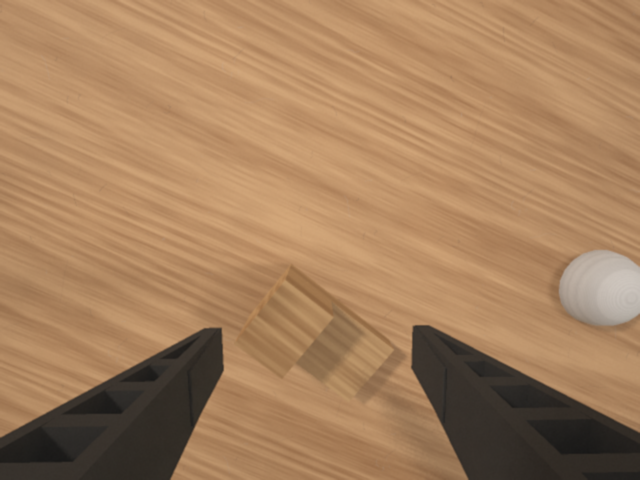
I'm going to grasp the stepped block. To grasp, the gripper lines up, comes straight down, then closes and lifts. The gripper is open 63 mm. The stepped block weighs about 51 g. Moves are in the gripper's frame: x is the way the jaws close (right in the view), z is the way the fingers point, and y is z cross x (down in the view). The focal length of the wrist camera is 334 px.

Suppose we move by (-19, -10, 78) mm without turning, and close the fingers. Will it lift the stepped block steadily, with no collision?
No

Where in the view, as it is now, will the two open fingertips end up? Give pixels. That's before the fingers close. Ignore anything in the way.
(227, 269) and (339, 268)

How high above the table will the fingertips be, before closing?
19 mm
